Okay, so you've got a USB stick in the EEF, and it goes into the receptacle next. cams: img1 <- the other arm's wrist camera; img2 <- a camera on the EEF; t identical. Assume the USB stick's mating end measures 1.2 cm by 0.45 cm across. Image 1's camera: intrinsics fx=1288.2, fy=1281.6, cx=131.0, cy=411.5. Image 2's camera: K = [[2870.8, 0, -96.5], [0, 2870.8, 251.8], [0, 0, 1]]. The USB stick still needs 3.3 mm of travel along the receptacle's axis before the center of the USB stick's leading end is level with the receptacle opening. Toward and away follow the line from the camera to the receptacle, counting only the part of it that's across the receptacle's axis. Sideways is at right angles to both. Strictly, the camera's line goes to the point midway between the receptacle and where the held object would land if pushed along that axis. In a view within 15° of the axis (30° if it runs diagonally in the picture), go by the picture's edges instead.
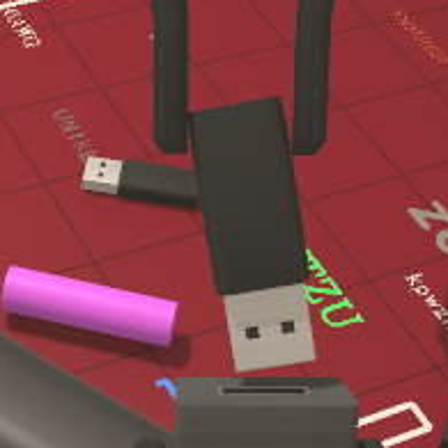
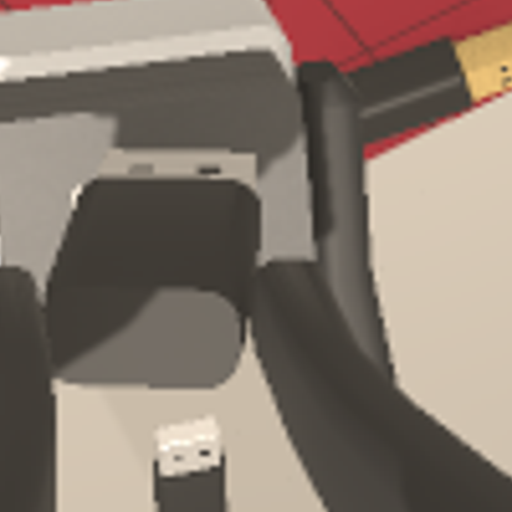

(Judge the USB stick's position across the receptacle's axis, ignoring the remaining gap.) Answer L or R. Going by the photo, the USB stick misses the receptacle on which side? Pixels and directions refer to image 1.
R
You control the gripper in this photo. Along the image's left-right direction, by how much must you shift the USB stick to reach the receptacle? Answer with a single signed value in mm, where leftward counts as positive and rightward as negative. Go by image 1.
+1.8 mm
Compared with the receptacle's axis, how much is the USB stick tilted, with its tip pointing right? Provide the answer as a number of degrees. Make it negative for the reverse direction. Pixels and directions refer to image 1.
11
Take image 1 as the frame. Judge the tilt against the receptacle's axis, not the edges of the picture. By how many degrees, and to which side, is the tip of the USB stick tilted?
11° to the right
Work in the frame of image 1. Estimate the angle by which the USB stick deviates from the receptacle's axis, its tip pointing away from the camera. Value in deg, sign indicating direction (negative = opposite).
0
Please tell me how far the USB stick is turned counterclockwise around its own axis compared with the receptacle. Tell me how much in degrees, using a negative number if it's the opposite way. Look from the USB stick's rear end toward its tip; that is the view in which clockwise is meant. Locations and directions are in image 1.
-6
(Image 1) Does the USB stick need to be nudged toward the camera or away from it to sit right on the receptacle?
Toward it
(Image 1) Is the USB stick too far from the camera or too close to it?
Too far from the camera, by 3.9 mm.
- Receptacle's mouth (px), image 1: (263, 390)
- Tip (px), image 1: (276, 364)
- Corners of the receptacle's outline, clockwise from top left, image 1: (220, 387), (303, 387), (307, 394), (222, 394)
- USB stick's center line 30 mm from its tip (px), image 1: (243, 165)
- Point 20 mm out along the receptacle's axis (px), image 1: (266, 256)
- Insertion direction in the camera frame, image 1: [0.00, 0.97, 0.25]
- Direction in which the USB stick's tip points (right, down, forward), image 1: [0.18, 0.96, 0.22]
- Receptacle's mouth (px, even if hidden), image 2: (153, 211)
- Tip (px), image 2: (180, 177)
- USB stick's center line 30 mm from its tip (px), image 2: (149, 296)
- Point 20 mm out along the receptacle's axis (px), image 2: (181, 290)
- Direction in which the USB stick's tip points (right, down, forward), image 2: [0.16, -0.30, 0.94]
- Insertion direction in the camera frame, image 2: [-0.02, -0.31, 0.95]
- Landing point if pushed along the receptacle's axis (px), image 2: (175, 165)
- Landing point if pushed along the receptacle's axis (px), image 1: (275, 385)
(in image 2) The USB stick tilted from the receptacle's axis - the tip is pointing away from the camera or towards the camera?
Away
